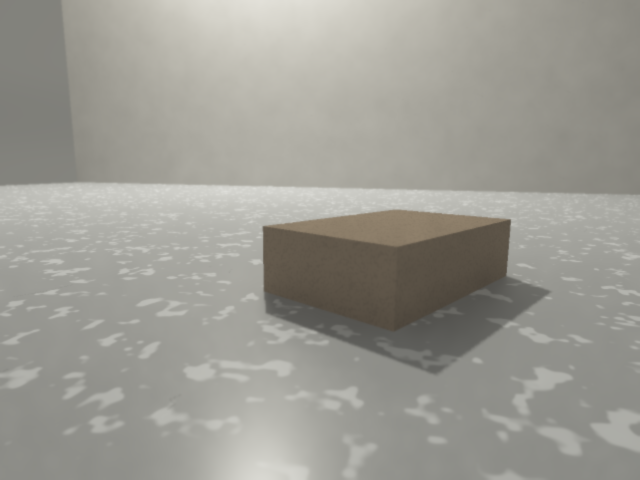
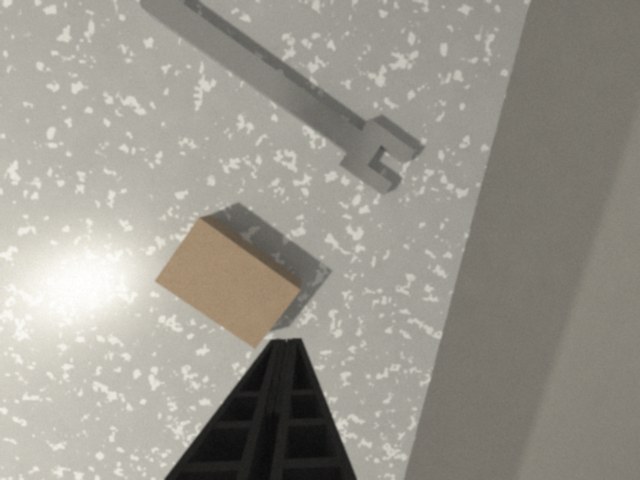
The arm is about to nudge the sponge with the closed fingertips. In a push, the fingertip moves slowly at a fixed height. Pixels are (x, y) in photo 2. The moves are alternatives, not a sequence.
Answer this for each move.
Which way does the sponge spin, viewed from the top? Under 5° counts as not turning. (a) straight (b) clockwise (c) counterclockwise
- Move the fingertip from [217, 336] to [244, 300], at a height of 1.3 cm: c
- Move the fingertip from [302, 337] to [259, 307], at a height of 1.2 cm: a
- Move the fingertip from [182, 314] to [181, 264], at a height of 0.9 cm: b
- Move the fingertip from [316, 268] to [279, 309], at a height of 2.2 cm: b
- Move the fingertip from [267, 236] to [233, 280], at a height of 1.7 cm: a
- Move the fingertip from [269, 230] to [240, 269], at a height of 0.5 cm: a
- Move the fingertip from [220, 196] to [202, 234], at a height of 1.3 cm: c
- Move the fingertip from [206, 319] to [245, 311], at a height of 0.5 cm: c
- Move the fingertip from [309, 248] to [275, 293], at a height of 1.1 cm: b
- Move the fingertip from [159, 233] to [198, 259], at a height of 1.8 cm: a
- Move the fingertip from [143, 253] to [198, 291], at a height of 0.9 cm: c
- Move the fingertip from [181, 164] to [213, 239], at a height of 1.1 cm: a
